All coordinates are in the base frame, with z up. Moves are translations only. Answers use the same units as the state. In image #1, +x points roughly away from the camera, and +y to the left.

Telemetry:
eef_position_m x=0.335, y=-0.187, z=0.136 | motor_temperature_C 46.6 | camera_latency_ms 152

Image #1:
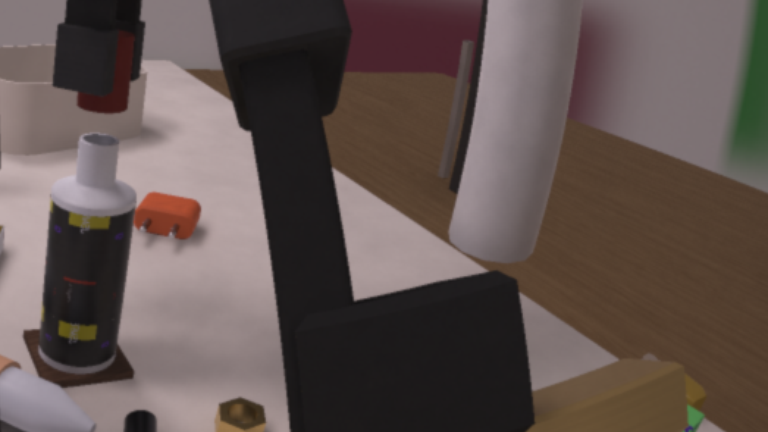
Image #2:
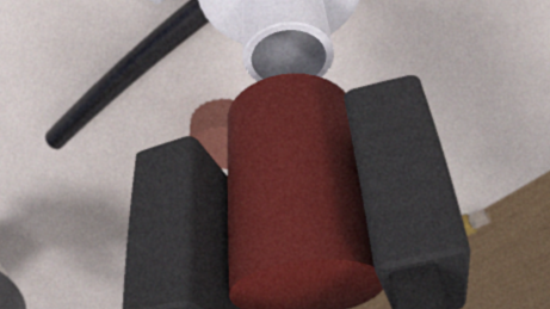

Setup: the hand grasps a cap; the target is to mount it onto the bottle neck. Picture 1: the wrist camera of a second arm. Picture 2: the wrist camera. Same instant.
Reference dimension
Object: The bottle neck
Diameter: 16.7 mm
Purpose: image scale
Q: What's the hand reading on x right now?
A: 0.335 m

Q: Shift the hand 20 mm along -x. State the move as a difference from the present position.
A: x=-0.020, y=0.000, z=0.000
